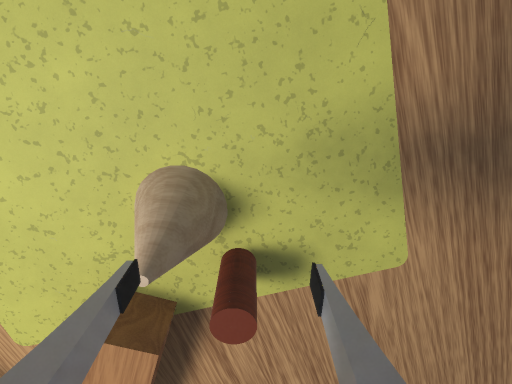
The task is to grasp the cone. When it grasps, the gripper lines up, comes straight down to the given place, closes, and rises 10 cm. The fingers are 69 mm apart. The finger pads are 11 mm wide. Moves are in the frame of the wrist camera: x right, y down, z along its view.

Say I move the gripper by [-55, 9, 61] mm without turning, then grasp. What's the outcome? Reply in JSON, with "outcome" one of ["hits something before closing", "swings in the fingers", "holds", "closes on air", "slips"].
{"outcome": "holds"}

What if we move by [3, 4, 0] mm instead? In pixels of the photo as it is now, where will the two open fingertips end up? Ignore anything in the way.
[147, 281] and [319, 283]

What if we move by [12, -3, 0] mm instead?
[170, 262] and [341, 265]

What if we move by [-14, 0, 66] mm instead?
[160, 242] and [269, 244]

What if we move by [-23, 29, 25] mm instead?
[111, 317] and [253, 319]

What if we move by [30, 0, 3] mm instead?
[214, 268] and [380, 271]

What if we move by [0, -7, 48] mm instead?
[173, 235] and [294, 237]

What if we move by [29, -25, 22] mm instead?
[217, 206] and [361, 209]

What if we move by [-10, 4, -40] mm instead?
[41, 325] and [302, 329]
